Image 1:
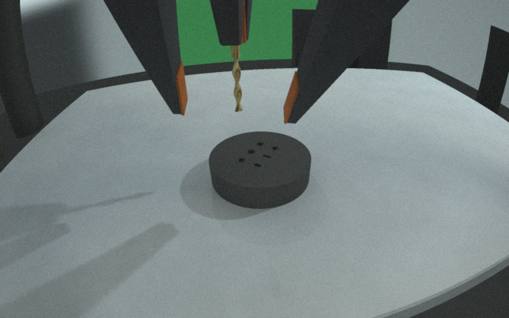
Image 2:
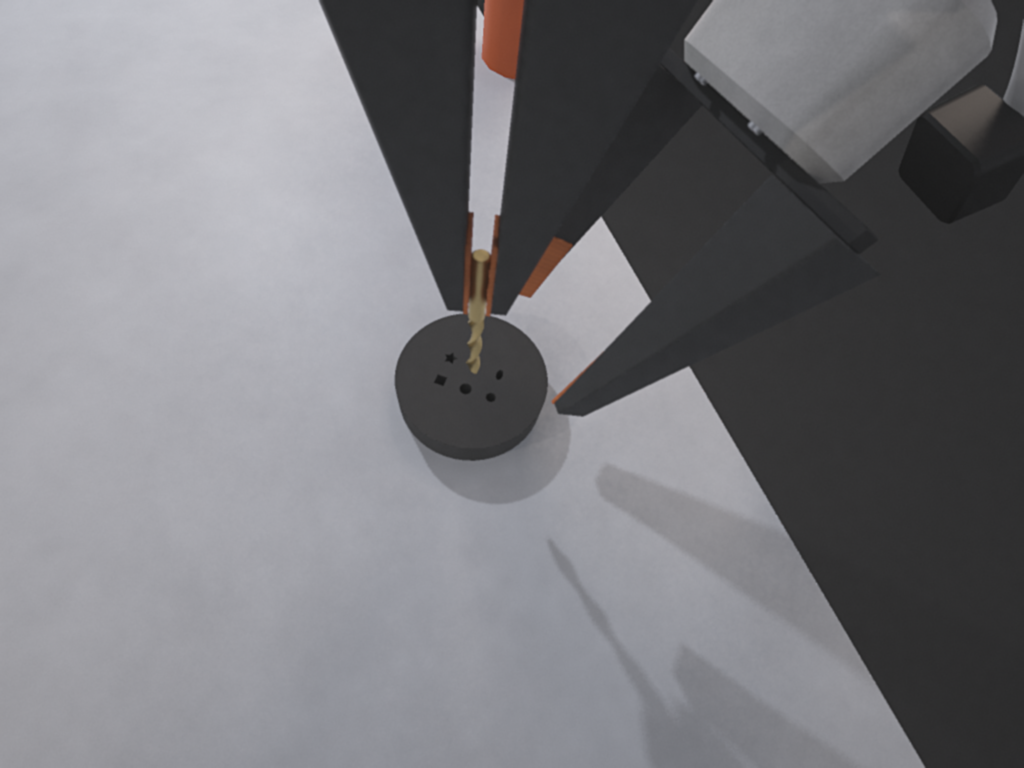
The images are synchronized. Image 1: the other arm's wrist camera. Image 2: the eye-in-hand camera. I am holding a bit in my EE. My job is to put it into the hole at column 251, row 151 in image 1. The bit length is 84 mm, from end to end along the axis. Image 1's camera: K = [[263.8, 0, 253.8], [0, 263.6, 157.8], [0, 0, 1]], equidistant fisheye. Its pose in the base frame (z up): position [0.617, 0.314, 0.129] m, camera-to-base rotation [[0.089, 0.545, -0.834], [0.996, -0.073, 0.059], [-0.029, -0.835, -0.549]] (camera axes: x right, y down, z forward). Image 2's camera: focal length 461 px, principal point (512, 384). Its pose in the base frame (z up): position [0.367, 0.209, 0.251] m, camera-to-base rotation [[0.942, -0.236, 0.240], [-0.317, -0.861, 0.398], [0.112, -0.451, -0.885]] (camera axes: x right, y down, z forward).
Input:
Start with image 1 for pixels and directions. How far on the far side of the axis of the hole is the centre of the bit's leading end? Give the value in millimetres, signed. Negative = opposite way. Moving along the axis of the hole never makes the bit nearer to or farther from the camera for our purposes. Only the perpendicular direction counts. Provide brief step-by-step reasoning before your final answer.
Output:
Image 1: leading end at (238, 110), hole at (251, 151)
Image 2: leading end at (472, 368), hole at (465, 388)
Let g be the gap along the axis, d the offset away from image 1's camera, and s the offset to the right in image 1
s ≈ -9.3 mm
In image 1 it looks 35.6 mm out along the axis: 0.85 g + 0.53 d + 0.01 s = 35.6
In image 2 it looks 3.1 mm across the axis (right is positive): -0.96 d - 0.29 s = 3.1
Solving: g = 42.3 mm, d = -0.4 mm
So: -0.4
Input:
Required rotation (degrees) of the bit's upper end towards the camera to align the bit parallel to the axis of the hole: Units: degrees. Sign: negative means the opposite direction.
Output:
0
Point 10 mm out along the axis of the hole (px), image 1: (250, 142)
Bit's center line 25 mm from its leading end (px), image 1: (237, 83)
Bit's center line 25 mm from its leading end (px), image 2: (474, 342)
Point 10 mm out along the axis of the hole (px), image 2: (466, 381)
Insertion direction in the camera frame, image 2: [-0.11, 0.45, 0.89]
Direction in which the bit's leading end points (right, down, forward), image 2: [-0.11, 0.45, 0.89]
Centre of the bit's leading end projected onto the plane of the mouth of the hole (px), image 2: (470, 402)
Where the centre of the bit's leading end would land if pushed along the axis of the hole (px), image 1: (241, 152)
